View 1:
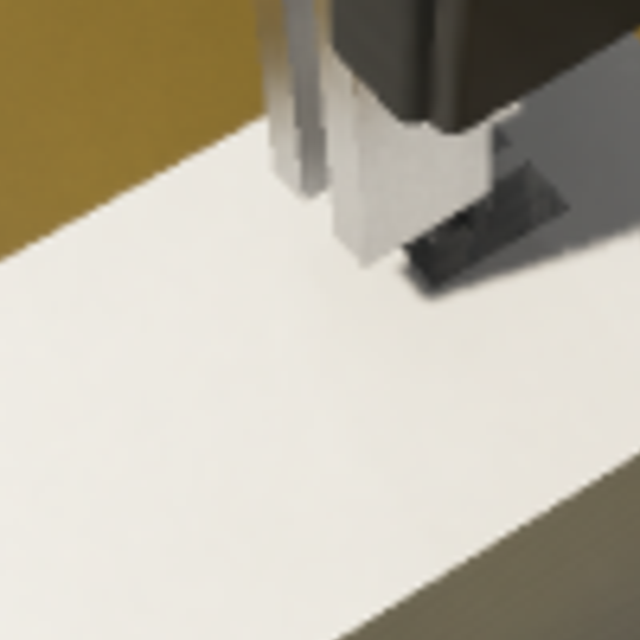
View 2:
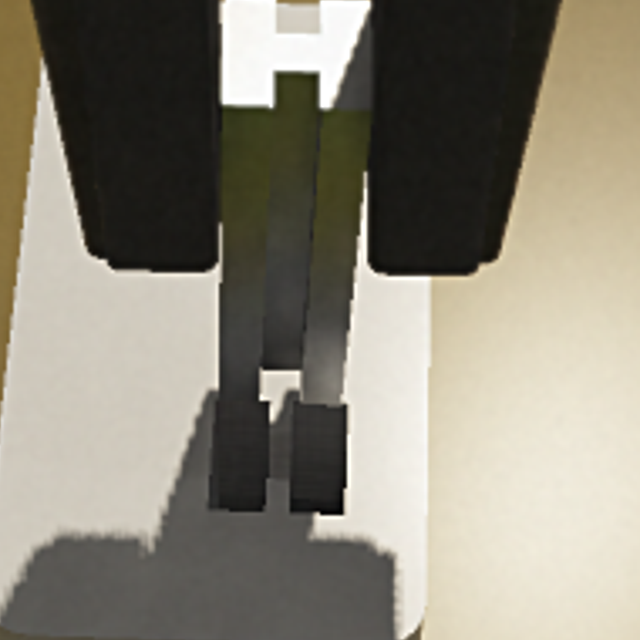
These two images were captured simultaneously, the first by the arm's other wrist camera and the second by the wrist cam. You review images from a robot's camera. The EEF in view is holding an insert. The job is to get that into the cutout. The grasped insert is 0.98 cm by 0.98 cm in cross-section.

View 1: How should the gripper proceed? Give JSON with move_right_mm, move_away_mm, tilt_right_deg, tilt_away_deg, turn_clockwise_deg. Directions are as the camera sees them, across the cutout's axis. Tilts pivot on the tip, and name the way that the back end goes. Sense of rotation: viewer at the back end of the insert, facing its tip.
{"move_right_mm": 4.7, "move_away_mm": 3.6, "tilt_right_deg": 2, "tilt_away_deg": -1, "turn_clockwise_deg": 2}
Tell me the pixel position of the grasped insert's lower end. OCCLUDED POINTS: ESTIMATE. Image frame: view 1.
[380, 181]
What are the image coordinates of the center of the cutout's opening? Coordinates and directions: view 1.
[453, 191]
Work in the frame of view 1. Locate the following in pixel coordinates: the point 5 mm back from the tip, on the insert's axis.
[377, 124]
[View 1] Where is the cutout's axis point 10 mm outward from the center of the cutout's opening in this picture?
[458, 81]
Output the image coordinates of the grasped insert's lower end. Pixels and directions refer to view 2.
[280, 354]
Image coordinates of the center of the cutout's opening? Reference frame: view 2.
[279, 456]
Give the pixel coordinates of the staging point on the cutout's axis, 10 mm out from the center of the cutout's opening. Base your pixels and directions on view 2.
[279, 371]
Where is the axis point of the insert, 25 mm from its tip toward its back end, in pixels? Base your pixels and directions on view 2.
[295, 88]
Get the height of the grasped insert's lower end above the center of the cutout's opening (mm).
5.1 mm
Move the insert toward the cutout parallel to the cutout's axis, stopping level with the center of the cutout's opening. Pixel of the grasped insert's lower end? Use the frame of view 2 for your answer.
[280, 397]
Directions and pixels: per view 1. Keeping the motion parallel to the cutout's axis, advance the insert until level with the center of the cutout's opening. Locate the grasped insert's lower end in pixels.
[380, 234]
